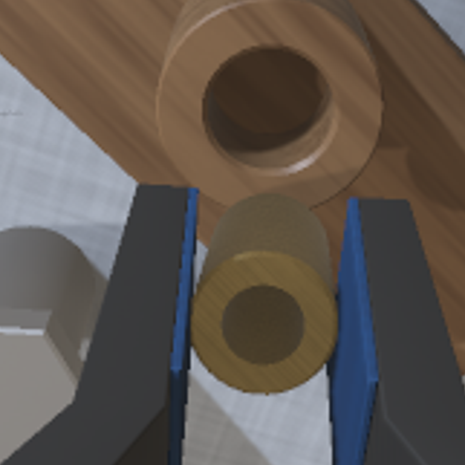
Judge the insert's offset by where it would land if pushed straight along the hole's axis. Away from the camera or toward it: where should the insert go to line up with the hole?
Toward it
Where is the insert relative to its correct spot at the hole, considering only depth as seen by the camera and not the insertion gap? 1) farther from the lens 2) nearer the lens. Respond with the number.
1
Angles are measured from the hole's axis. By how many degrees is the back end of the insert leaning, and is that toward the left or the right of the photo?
2°, toward the left.
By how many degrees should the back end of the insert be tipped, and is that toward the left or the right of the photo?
2°, toward the right.
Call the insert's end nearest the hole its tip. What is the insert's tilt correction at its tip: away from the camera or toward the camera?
The tip needs 12° toward the camera.
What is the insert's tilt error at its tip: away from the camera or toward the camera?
The tip is off by 12° away from the camera.
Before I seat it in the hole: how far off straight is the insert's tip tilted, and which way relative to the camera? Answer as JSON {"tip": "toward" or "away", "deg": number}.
{"tip": "away", "deg": 12}
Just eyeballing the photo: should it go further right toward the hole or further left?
It should go further right.
